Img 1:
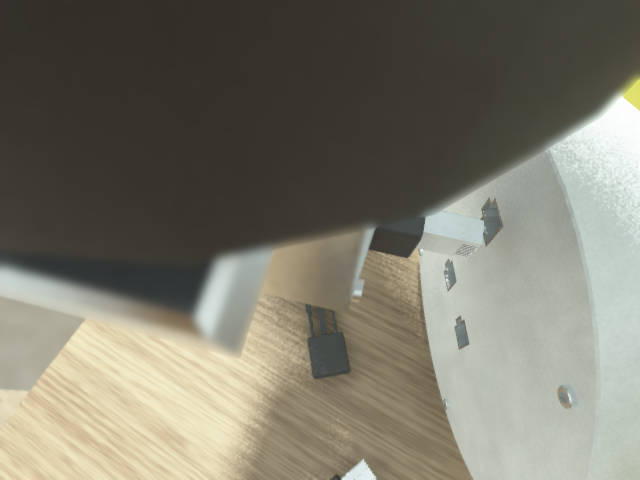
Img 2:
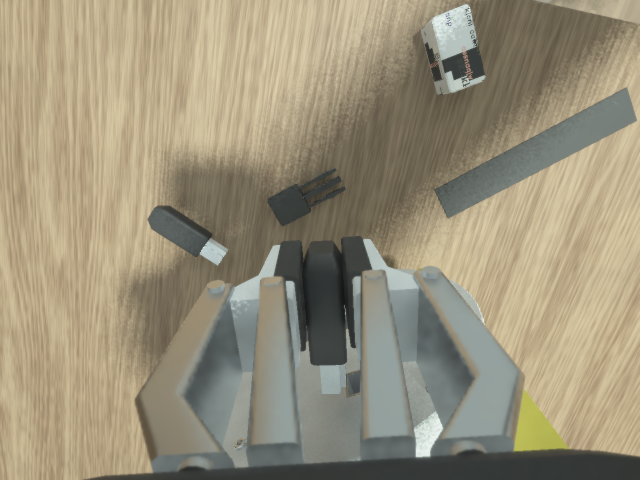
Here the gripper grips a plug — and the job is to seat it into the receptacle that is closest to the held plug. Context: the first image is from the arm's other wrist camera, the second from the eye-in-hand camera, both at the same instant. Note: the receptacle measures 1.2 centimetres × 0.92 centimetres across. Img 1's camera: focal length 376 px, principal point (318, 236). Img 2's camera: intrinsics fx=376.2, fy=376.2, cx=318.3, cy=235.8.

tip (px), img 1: (474, 240)
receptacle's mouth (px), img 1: (490, 223)
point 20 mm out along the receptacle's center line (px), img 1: (420, 228)
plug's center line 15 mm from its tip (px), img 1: (418, 228)
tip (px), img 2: (331, 382)
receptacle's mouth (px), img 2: (355, 382)
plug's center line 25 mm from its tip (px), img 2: (327, 326)
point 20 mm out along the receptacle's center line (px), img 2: (339, 341)
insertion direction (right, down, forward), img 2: [0.34, 0.90, 0.28]
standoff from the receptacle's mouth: 7.9 mm
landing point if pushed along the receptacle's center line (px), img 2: (338, 399)
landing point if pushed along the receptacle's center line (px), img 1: (505, 238)
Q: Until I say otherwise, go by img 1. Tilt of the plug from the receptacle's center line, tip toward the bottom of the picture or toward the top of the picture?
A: down
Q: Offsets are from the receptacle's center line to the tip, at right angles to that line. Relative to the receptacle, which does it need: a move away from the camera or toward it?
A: away
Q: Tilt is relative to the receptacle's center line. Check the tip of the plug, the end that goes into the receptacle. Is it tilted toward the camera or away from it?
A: Toward the camera
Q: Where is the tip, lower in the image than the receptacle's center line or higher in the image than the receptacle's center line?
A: lower
